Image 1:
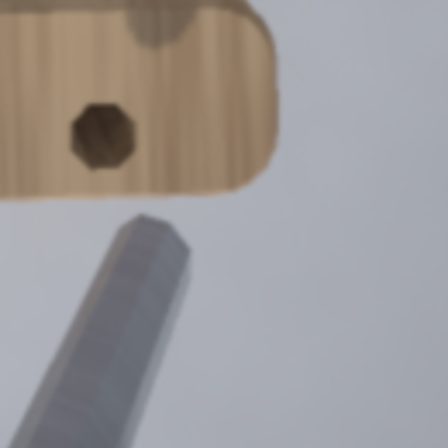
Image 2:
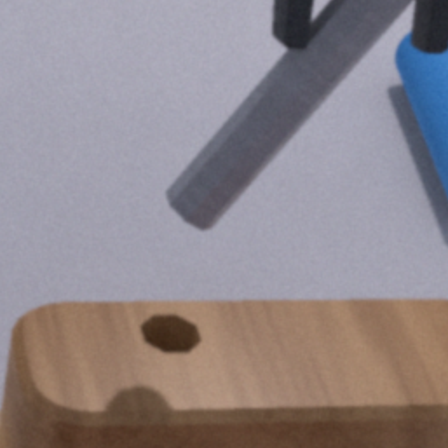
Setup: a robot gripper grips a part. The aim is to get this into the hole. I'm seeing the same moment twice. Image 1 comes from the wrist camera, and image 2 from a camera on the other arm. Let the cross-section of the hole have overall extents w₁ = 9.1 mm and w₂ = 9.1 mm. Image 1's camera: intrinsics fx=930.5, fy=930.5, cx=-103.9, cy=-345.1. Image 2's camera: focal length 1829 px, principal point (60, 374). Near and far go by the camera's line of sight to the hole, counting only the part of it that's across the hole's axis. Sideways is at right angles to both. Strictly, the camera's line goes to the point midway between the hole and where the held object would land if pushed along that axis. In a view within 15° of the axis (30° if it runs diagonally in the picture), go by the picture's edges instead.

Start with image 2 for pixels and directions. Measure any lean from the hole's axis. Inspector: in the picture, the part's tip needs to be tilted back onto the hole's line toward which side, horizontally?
Right

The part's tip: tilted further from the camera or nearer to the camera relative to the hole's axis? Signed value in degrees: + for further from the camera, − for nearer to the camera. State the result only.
-11

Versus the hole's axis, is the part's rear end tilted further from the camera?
yes

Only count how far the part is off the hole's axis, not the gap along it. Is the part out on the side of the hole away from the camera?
Yes

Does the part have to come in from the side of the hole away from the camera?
Yes

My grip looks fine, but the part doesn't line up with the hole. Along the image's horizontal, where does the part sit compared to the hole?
To the left of it.
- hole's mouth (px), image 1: (103, 136)
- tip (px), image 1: (154, 252)
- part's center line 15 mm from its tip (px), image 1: (116, 341)
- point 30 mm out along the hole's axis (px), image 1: (166, 284)
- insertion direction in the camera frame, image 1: [0.00, 0.00, 1.00]
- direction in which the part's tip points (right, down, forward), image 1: [0.49, -0.03, 0.87]
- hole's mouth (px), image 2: (170, 333)
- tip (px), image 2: (188, 210)
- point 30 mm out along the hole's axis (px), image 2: (203, 175)
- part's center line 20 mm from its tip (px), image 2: (275, 111)
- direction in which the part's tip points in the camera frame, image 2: [-0.59, 0.67, 0.46]
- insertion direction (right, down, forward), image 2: [-0.12, 0.75, 0.65]
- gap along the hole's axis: 22.7 mm
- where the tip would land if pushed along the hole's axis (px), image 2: (164, 328)
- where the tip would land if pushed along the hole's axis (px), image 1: (108, 146)
